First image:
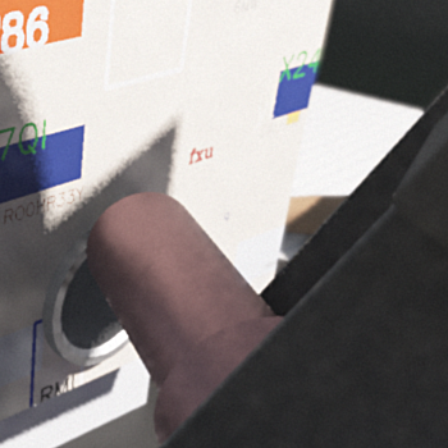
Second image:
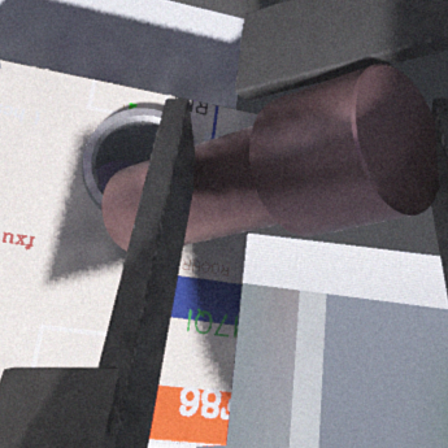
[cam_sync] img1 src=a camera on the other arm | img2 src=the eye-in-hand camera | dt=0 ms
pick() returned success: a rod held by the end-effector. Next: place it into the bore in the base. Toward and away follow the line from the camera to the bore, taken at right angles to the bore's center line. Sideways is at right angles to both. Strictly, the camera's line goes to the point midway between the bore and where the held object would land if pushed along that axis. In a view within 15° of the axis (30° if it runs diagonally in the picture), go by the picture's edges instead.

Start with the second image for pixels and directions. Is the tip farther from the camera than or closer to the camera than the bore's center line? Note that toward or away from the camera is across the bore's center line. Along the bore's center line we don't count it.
closer
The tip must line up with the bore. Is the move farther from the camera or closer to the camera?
farther
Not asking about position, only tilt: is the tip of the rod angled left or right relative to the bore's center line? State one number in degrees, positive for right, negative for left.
-26
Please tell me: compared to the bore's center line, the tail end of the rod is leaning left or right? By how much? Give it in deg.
right, 26°
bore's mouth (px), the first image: (109, 297)
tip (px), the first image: (140, 244)
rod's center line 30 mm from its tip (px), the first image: (199, 329)
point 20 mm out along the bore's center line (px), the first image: (188, 339)
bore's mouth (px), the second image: (145, 164)
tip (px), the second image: (138, 209)
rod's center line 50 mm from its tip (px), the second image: (301, 164)
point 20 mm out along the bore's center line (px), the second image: (161, 136)
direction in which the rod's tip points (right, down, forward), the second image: [-0.76, 0.28, 0.59]
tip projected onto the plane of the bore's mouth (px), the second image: (134, 215)
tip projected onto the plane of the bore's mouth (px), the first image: (117, 233)
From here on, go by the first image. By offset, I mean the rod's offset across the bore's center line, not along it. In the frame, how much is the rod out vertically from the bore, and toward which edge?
11 mm, toward the top edge
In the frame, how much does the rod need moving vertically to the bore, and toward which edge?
11 mm, toward the bottom edge
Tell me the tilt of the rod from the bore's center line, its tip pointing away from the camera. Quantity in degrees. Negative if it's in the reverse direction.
23
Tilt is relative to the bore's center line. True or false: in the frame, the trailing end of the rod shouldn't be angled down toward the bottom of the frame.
True
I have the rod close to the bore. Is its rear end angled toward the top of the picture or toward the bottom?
Bottom
